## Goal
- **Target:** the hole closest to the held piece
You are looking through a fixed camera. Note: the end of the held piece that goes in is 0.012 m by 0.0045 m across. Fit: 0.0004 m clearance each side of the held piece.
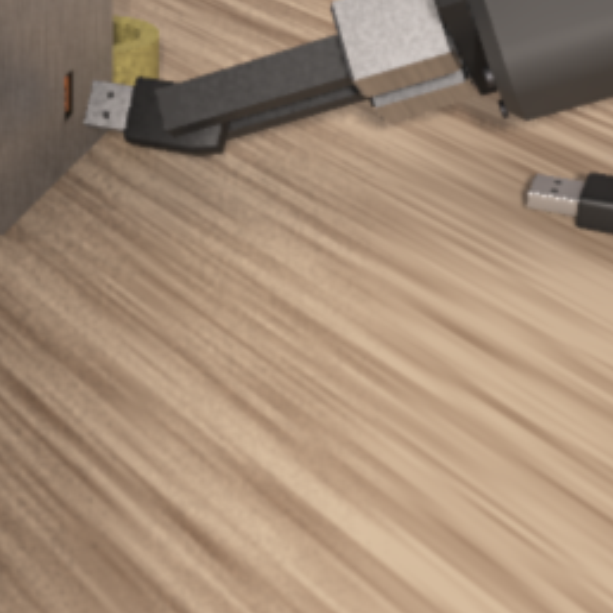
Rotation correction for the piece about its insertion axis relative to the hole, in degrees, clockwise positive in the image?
-34.2
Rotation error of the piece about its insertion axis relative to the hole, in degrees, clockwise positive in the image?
+34.2
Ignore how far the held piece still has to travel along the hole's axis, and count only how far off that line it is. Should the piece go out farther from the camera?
Yes
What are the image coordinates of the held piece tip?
[90, 103]
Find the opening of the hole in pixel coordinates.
[68, 95]
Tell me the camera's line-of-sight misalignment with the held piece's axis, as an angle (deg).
69.4
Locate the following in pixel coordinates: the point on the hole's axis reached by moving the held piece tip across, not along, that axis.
[95, 99]
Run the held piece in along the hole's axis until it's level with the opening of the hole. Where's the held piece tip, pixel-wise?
[64, 99]
